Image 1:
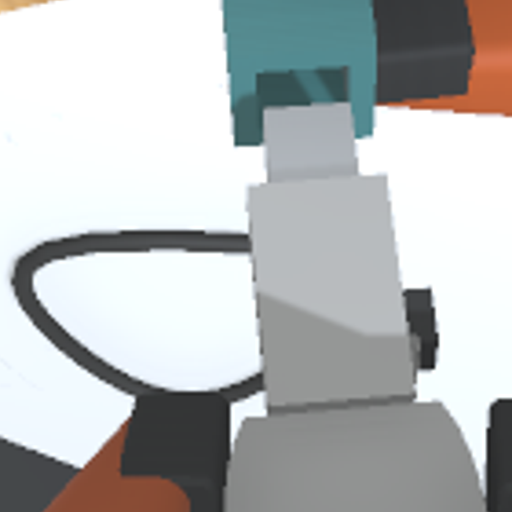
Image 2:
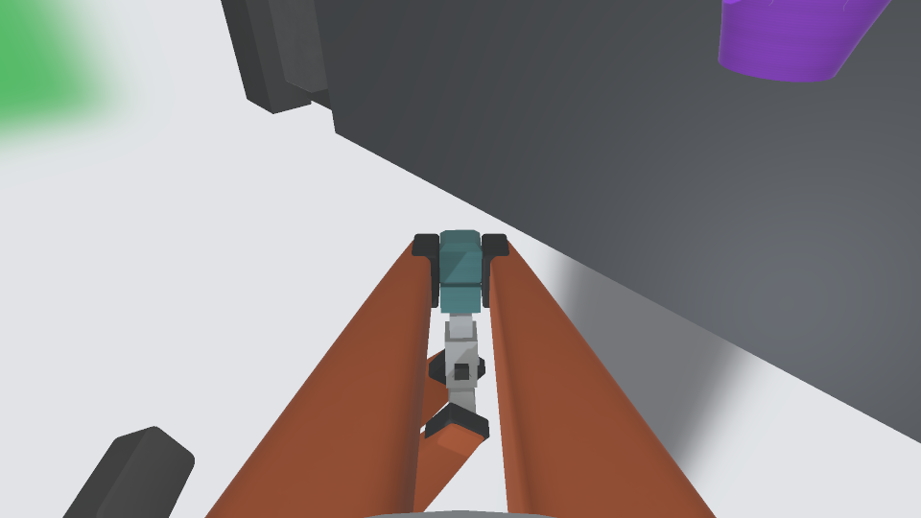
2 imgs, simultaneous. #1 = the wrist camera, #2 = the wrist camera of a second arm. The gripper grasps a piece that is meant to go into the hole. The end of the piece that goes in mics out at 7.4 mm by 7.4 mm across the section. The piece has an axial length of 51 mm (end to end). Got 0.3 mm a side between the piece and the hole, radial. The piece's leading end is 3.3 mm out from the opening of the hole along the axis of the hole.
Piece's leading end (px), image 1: [306, 130]
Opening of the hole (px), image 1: [303, 98]
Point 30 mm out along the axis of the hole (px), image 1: [336, 403]
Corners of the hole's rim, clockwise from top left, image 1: [255, 72], [349, 66], [348, 123], [258, 129]
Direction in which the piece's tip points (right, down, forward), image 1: [-0.11, -0.92, 0.38]
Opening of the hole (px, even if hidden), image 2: [460, 301]
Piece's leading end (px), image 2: [460, 309]
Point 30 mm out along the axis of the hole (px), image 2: [460, 371]
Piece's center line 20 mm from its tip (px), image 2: [461, 356]
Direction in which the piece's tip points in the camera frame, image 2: [-0.01, -0.87, -0.48]
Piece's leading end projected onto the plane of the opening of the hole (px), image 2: [460, 301]
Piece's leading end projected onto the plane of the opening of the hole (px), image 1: [303, 99]

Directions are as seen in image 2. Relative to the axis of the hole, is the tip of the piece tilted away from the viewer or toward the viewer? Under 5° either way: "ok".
ok

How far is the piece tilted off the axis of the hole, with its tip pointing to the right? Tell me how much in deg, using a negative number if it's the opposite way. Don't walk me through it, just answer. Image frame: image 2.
-0.6
